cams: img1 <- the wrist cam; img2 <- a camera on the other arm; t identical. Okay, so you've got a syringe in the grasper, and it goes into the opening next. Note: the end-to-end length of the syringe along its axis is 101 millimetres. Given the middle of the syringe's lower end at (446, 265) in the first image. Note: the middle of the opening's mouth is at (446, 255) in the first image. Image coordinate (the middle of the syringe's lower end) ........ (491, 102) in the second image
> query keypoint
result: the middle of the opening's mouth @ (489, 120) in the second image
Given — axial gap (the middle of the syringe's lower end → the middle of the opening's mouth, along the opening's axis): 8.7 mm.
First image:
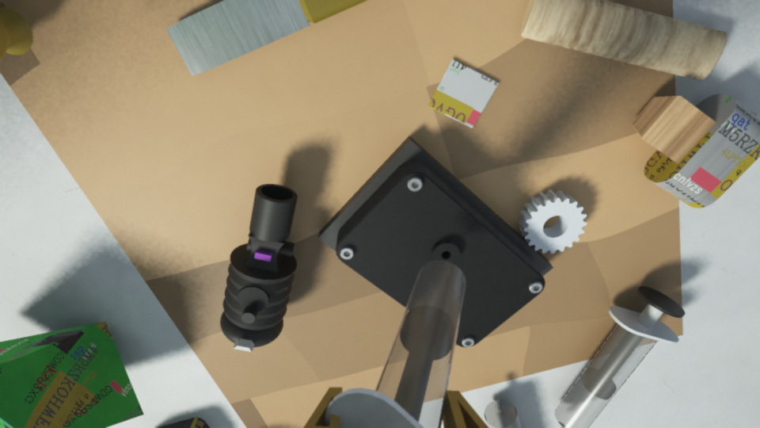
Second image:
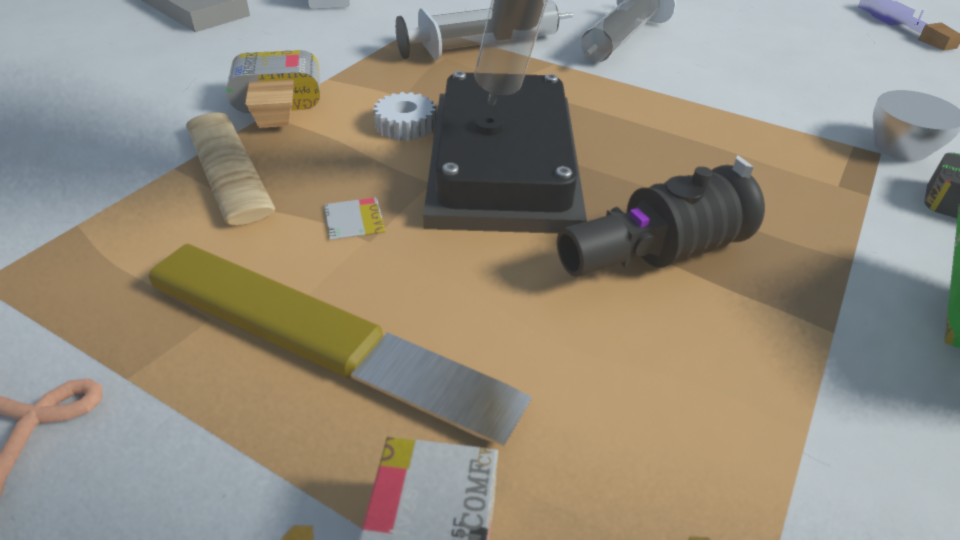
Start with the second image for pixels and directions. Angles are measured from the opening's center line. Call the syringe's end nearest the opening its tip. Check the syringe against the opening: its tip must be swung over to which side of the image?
Right
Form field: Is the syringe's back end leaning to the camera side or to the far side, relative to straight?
The back end leans 15° to the camera side.
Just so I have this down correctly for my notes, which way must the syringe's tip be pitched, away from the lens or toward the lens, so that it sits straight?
Toward
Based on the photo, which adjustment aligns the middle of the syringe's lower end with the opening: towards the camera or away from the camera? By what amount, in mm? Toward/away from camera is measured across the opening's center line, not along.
1.6 mm away
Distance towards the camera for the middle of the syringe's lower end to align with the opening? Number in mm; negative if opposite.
-1.6
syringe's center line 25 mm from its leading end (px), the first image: (436, 300)
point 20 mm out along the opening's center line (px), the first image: (455, 282)
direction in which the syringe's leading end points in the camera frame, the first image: [0.27, -0.38, 0.88]
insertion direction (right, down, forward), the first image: [-0.03, -0.44, 0.90]
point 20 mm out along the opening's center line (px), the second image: (491, 73)
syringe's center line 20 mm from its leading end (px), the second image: (502, 62)
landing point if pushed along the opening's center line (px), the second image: (490, 122)
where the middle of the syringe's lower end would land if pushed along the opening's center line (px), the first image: (442, 253)
